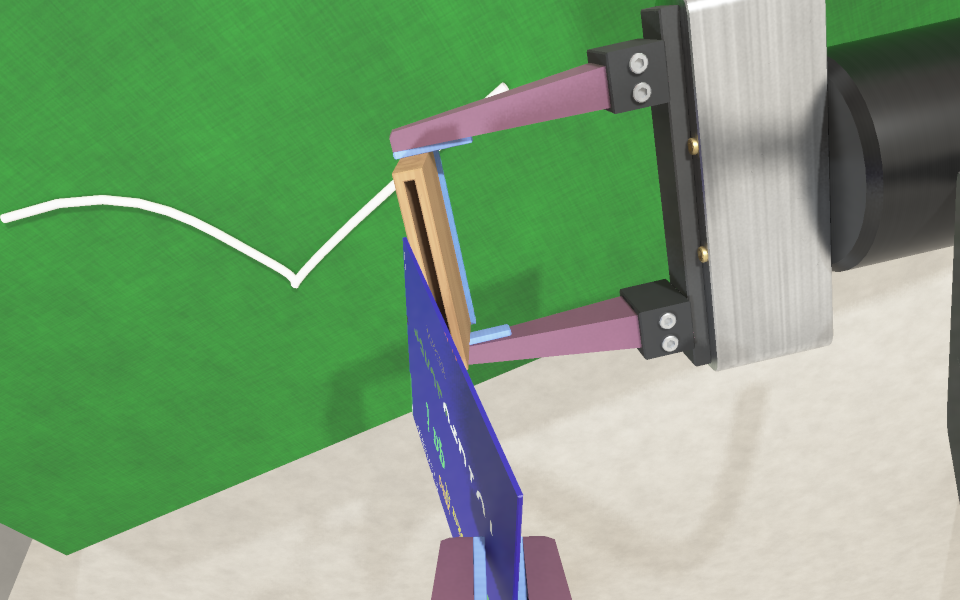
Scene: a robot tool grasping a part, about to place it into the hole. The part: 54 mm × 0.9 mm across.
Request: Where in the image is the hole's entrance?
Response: [431, 277]

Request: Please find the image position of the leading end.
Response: [409, 330]

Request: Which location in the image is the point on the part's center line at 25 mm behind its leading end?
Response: [431, 389]

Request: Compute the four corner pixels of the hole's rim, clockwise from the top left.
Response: [403, 182], [414, 180], [457, 363], [447, 365]

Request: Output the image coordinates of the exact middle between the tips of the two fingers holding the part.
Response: [497, 544]

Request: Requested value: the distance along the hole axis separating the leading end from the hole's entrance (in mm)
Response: 22.8

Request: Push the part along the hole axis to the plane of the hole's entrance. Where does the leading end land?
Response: [417, 298]

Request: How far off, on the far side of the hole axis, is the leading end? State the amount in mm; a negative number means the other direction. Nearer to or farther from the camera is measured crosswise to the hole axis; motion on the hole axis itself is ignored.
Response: 7.2

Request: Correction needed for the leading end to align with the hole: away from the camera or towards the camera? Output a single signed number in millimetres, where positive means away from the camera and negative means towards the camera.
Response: -7.2

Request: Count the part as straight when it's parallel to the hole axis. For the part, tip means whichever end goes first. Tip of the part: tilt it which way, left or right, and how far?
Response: 19° to the right

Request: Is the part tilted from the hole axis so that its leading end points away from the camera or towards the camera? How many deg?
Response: 6° towards

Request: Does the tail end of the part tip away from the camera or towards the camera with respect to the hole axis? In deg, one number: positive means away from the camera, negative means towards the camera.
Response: 6

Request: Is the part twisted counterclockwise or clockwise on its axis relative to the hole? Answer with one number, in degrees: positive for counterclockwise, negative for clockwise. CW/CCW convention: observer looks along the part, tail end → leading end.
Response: -10

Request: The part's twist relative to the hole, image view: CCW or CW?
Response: CW
